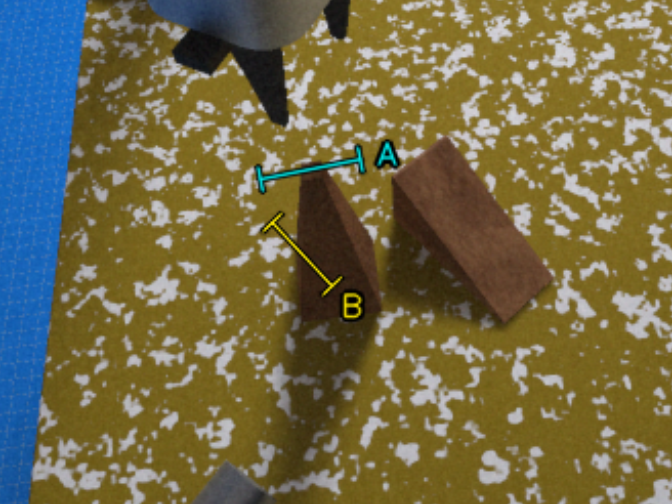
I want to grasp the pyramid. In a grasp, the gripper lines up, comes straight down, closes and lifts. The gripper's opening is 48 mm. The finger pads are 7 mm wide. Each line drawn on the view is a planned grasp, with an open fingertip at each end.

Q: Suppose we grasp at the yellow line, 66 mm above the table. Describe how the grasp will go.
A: It slips out as the fingers close.
